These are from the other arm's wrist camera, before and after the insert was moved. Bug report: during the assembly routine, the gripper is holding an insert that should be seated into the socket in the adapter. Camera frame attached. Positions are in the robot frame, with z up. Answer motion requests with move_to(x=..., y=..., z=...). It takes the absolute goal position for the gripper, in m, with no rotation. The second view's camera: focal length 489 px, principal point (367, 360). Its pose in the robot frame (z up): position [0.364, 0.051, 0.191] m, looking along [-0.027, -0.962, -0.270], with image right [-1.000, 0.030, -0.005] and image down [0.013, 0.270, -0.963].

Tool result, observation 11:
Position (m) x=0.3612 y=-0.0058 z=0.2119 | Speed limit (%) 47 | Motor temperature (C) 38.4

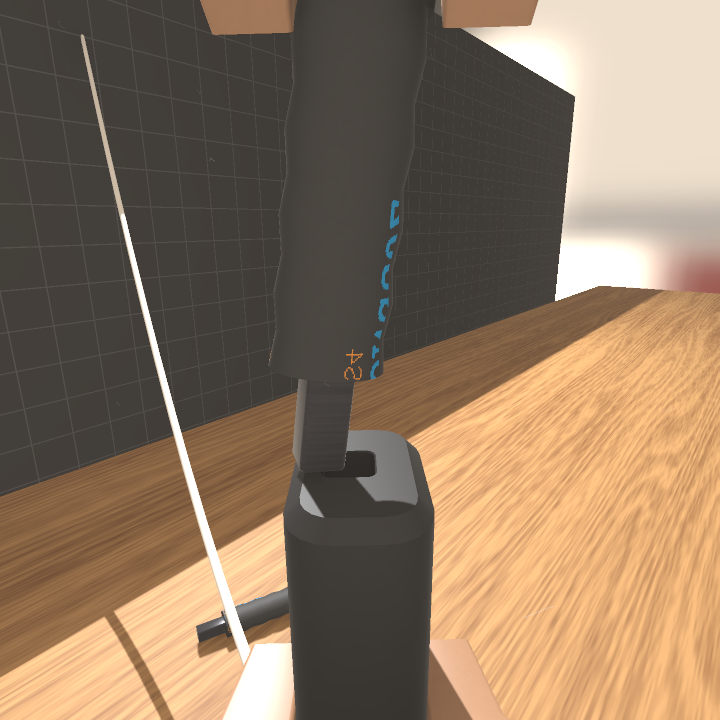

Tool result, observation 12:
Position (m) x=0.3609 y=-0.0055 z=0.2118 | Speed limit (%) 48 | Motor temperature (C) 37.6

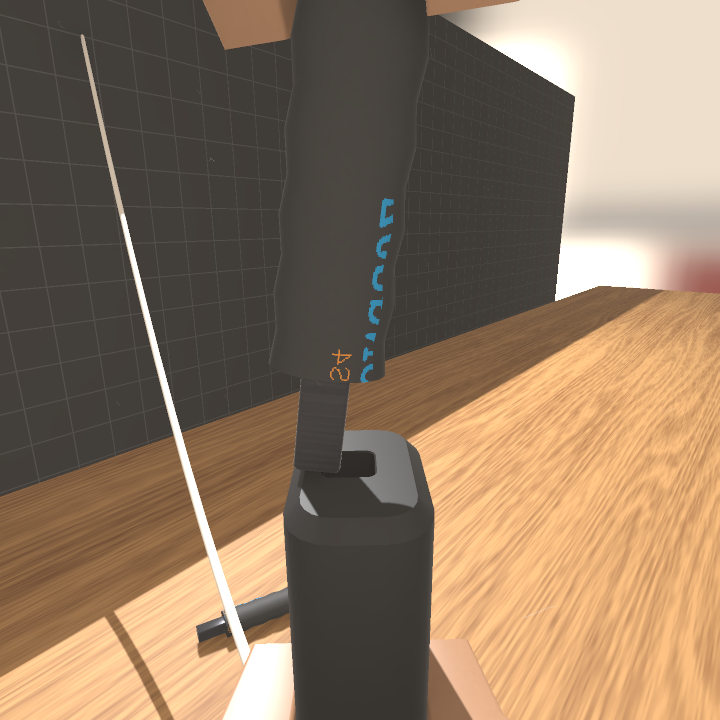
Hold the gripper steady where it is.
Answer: move_to(x=0.3609, y=-0.0055, z=0.2118)
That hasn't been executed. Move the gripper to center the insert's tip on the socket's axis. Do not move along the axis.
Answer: move_to(x=0.3569, y=-0.0055, z=0.2118)
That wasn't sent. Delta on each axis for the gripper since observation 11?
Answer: x=-0.0003 y=0.0003 z=-0.0001
